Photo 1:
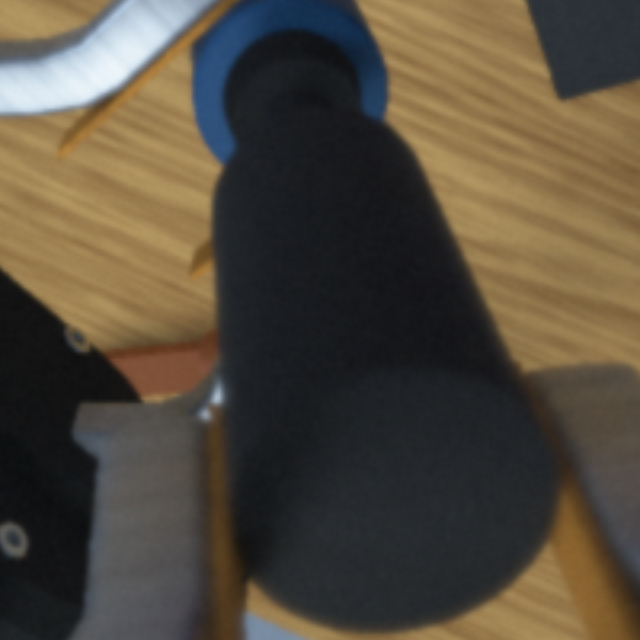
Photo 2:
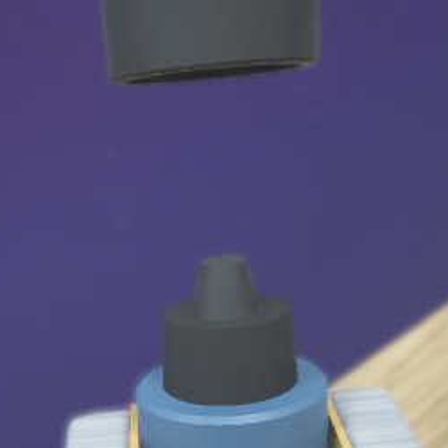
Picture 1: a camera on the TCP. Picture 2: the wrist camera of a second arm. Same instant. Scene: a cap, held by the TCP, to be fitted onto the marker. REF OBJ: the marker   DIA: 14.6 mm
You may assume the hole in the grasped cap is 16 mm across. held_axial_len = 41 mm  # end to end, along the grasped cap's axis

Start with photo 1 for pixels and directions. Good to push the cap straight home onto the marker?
Yes. It's lined up and straight, so push it straight on.
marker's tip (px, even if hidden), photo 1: [302, 142]
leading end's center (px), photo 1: [320, 212]
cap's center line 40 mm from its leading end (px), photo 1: [393, 503]
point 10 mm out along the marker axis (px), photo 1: [312, 183]
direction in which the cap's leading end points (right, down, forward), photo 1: [-0.06, -0.55, 0.83]
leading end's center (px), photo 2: [213, 74]
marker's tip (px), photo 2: [223, 260]
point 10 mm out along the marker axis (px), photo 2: [217, 152]
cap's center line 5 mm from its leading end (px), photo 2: [209, 8]
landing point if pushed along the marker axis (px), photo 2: [223, 260]
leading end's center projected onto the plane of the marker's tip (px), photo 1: [302, 142]
